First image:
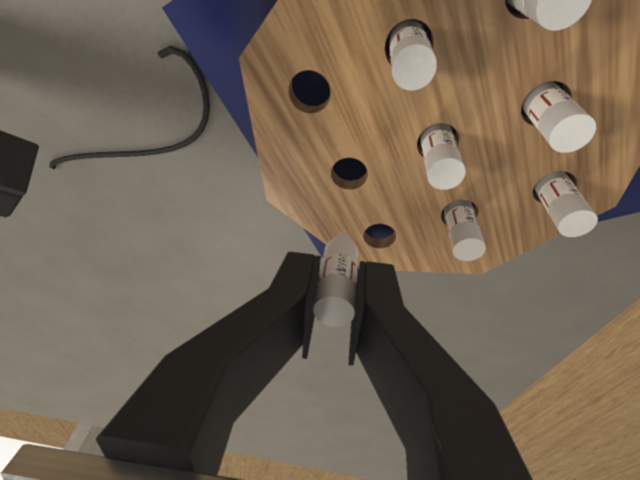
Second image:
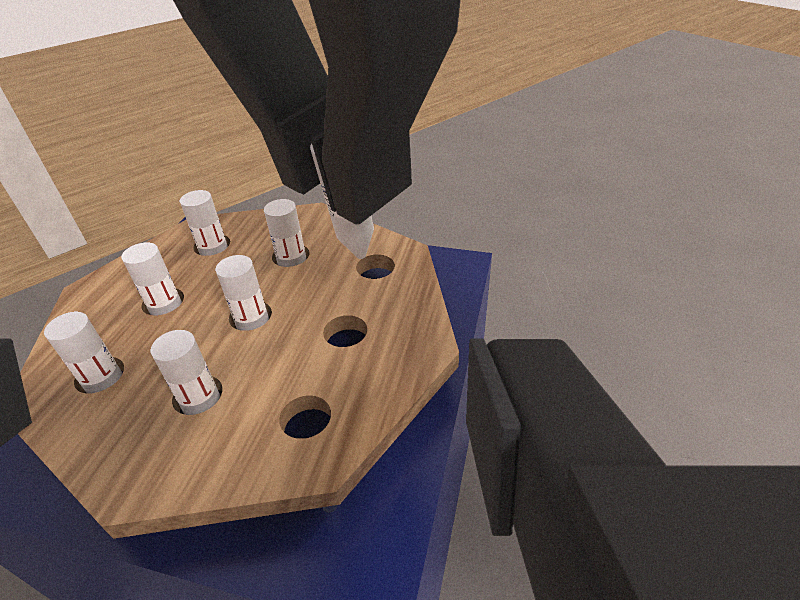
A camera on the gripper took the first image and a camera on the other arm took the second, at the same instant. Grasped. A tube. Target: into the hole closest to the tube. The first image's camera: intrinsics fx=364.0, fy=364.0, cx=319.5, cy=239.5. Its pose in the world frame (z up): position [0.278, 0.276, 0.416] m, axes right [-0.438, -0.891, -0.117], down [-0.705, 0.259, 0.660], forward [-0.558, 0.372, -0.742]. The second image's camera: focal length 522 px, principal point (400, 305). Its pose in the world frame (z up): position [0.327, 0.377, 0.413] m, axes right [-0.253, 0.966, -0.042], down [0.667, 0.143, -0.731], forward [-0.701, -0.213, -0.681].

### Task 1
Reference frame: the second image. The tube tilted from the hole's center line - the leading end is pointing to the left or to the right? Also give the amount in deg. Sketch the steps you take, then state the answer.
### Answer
Leading end at (361, 255)
10 mm back along its center line: (355, 234)
If it were straight, that would be at (358, 231)
The difference has a component of 3.1 px to the left
At about 3.02 px/mm, that's 3.1 / 3.02 = 1.0 mm
Its back end leans asin(1.0 / 10) = 6° that way, so its leading end points to the right
Answer: right, 6 degrees

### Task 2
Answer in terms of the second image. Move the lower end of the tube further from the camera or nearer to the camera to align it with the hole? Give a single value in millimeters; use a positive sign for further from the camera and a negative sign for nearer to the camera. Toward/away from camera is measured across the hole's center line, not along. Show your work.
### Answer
The second image: leading end at (361, 255), hole at (345, 330)
The first image: leading end at (343, 235), hole at (349, 174)
Let g be the gap along the axis, d the offset away from the second image's camera, and s the offset to the right in the second image
s ≈ 9.3 mm
In the second image it looks 24.6 mm out along the axis: 0.71 g + 0.71 d - 0.02 s = 24.6
In the first image it looks 0.3 mm across the axis (right is positive): 0.79 d - 0.61 s = 0.3
Solving: g = 27.3 mm, d = 7.6 mm
Answer: -7.6
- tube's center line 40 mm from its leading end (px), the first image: (334, 303)
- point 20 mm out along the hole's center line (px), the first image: (346, 200)
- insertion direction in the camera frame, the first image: [0.12, -0.66, 0.74]
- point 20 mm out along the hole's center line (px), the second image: (338, 290)
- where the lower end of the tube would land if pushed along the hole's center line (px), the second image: (368, 313)
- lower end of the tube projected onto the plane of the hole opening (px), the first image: (347, 196)

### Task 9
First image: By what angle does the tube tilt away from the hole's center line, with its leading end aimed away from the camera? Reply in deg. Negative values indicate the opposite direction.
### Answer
8

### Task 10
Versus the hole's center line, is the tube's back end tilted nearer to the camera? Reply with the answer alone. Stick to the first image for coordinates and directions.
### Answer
yes
